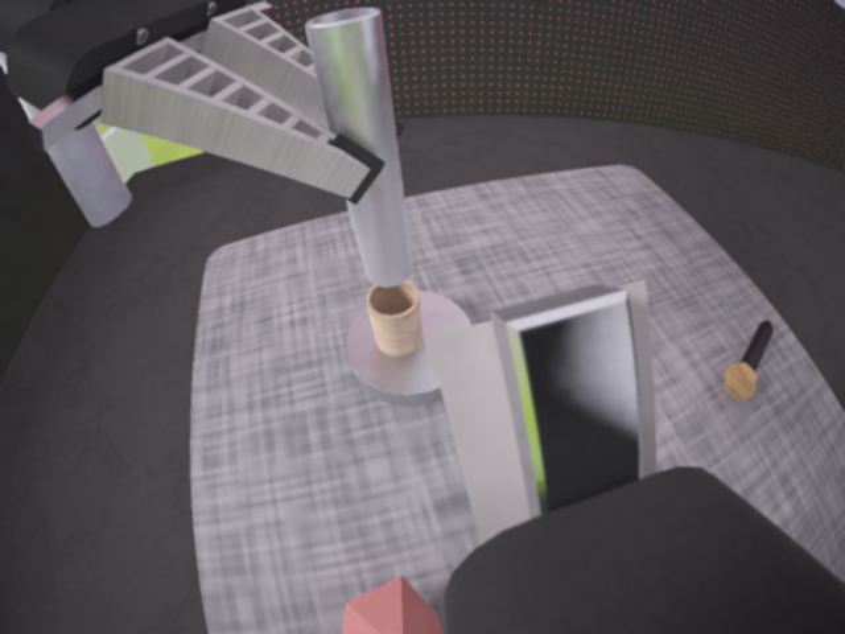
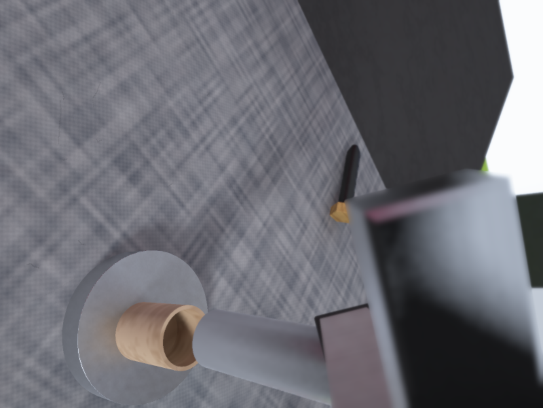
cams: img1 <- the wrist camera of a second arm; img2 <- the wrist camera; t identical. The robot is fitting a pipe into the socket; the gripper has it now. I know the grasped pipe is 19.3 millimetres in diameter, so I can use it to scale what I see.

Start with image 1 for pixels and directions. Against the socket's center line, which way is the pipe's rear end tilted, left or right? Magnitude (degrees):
left, 2°

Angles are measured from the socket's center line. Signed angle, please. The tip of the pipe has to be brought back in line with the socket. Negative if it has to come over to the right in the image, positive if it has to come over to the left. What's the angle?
2°

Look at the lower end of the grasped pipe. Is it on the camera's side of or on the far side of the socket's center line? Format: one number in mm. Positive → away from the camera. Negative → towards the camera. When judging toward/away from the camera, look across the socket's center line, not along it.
1

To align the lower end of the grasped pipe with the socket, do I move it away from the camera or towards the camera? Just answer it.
towards

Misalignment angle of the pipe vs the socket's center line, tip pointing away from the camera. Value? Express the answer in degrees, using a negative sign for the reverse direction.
4

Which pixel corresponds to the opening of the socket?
[392, 297]

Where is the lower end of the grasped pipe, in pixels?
[389, 268]

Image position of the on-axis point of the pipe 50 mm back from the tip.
[368, 164]

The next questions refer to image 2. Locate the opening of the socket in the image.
[186, 337]

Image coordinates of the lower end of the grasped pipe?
[214, 338]

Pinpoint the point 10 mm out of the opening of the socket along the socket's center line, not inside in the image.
[204, 340]

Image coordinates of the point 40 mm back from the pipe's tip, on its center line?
[312, 361]

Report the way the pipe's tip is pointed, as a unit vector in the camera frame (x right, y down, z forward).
[-0.79, 0.04, 0.61]

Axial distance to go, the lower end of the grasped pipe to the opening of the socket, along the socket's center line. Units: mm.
16 mm

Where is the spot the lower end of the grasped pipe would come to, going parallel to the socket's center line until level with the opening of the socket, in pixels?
[184, 334]

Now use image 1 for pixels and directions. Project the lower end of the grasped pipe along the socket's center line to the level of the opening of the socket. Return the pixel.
[393, 294]

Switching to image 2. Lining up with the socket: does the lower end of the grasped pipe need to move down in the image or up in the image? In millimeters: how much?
down, 1 mm

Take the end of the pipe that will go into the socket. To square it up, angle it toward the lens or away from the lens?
Away from the lens

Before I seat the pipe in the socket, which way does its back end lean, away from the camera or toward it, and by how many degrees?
Away from the camera, by 2 degrees.
